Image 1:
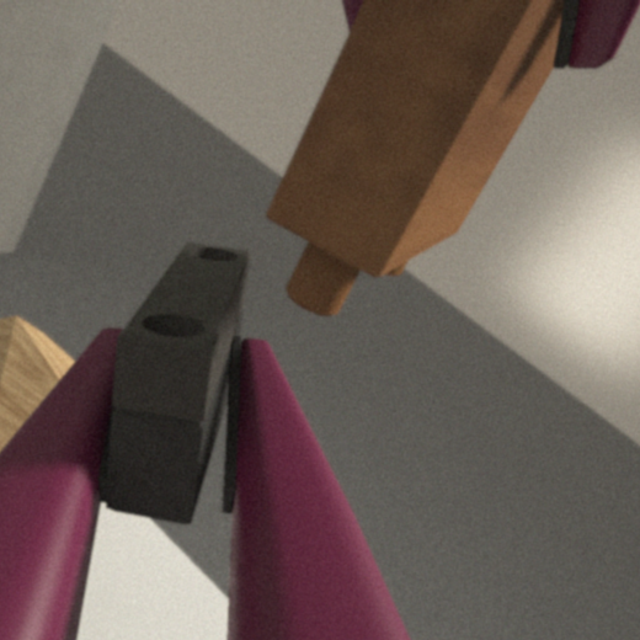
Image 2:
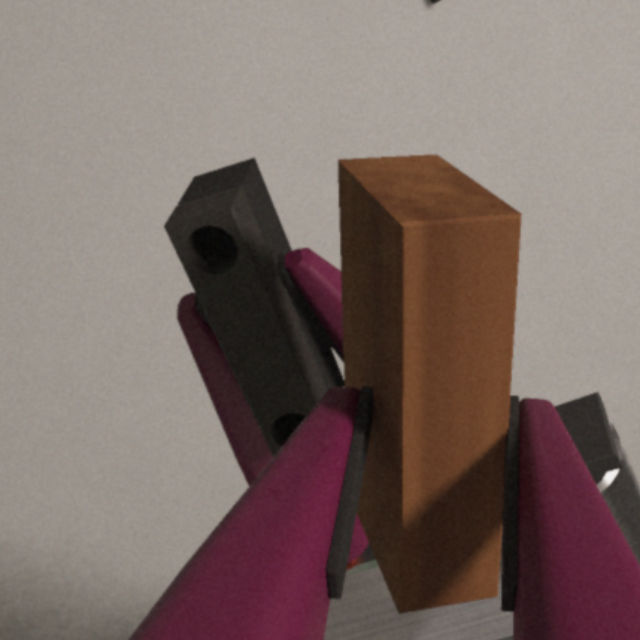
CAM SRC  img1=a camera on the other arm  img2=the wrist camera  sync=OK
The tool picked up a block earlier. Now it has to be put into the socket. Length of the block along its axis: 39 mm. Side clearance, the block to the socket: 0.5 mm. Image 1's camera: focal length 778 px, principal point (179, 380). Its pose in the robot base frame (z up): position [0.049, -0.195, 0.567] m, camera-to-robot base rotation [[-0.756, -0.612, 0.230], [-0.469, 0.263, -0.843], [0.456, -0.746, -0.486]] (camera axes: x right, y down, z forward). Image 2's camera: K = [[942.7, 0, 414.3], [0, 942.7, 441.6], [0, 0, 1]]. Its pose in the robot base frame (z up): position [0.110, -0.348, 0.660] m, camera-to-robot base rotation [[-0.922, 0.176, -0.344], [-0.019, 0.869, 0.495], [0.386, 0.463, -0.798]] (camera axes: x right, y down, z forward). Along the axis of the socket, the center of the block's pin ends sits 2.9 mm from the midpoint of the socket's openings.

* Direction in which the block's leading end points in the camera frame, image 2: [-0.27, -0.46, 0.84]
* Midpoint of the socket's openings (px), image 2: (255, 346)
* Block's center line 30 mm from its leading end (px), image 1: (471, 54)
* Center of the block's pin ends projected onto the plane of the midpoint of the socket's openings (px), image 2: (375, 307)
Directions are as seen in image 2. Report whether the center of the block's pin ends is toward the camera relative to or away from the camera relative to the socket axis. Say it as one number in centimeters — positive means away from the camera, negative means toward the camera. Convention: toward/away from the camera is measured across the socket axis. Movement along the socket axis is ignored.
-1.1
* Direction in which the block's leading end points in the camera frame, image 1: [-0.37, 0.82, 0.44]
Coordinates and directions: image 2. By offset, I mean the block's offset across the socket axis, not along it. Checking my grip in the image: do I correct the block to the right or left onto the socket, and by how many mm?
Left, 17 mm
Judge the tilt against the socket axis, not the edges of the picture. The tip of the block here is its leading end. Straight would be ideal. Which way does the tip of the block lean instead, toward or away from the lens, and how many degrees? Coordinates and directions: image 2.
Away from the lens, 8.4°
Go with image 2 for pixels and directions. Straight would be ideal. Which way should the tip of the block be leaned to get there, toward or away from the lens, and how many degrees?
Toward the lens, 8.4°
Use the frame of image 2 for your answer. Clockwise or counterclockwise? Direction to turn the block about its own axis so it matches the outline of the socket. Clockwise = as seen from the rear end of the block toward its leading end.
Counterclockwise
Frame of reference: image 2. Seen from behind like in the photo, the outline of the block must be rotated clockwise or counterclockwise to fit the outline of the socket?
counterclockwise
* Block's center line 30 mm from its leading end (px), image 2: (433, 401)
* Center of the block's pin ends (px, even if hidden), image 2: (374, 315)
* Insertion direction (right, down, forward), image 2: [0.00, -0.55, 0.83]
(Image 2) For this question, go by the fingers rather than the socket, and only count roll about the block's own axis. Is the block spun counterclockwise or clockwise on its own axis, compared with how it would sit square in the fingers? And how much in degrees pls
Counterclockwise, 1.2 degrees
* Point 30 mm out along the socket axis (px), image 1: (223, 43)
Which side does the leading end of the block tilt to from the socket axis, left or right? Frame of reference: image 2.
Left
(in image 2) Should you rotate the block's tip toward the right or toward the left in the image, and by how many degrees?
Toward the right, 14.4°
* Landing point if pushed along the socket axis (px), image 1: (345, 304)
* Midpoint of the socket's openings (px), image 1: (196, 284)
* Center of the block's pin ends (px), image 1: (349, 283)
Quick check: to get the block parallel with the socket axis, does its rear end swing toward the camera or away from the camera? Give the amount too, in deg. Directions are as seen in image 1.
Away, 0.7 degrees
